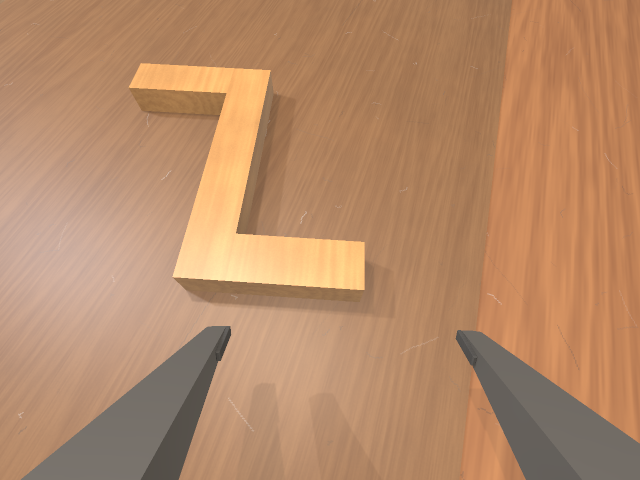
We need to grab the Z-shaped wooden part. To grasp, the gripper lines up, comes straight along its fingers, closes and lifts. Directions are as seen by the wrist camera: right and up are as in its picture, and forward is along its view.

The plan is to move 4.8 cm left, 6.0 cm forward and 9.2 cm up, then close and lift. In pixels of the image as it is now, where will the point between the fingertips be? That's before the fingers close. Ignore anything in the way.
[250, 138]

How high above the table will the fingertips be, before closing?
3.2 cm

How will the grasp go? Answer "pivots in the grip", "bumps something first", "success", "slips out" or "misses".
misses

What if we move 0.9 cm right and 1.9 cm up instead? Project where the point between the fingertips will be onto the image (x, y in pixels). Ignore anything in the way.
[366, 281]

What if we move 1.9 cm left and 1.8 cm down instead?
[293, 379]

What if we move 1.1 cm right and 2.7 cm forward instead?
[363, 315]

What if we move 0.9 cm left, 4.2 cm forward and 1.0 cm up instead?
[320, 289]

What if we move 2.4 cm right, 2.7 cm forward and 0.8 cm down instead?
[391, 333]

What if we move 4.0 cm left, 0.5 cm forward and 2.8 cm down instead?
[242, 397]
